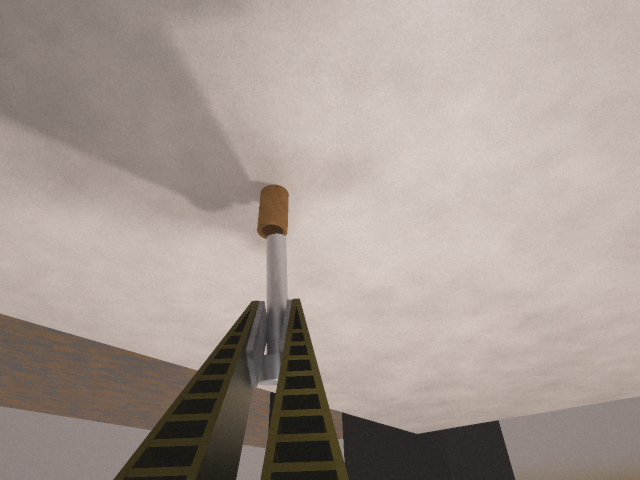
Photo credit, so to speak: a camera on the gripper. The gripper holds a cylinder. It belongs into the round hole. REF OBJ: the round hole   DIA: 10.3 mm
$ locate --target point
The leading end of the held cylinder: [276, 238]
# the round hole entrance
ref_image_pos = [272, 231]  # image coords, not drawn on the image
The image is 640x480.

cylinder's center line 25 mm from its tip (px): [277, 284]
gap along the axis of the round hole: 4.2 mm
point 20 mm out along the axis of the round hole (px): [270, 263]
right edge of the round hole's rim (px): [282, 232]
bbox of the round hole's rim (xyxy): [262, 225, 282, 237]
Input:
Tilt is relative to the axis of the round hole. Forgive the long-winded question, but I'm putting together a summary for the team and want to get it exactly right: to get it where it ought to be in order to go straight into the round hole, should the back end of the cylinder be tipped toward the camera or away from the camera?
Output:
Toward
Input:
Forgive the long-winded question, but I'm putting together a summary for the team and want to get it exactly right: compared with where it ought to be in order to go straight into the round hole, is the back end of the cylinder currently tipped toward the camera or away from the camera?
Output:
Away
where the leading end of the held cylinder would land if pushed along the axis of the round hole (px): [276, 231]
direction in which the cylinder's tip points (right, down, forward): [-0.06, -0.89, 0.46]
